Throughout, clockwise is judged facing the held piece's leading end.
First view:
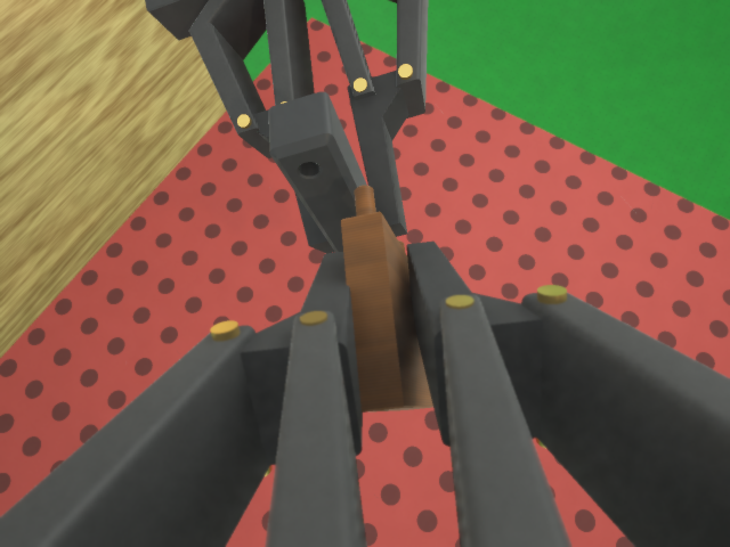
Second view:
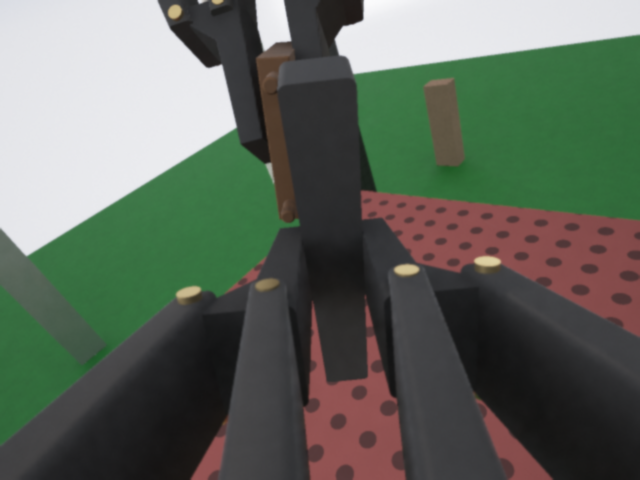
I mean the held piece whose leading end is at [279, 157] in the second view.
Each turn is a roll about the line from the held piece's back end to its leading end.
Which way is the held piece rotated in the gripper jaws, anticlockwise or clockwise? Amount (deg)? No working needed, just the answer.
11 deg clockwise
